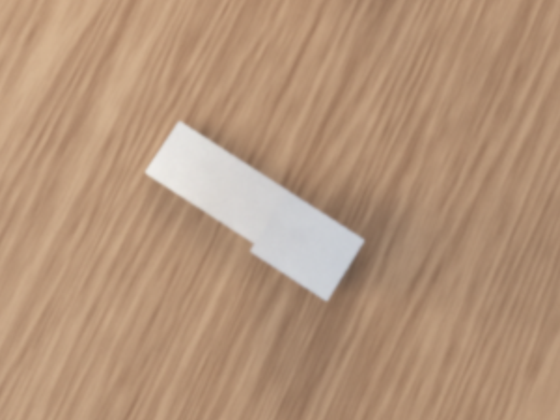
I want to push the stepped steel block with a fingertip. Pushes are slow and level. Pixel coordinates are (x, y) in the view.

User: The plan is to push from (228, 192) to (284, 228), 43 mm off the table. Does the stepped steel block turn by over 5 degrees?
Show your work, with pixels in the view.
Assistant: In the view, it goes mostly right.
The center of mass is at (280, 224).
The push's line passes through the center of mass.
Pushing right, through the center of mass, slides it with almost no turn.
Answer: No
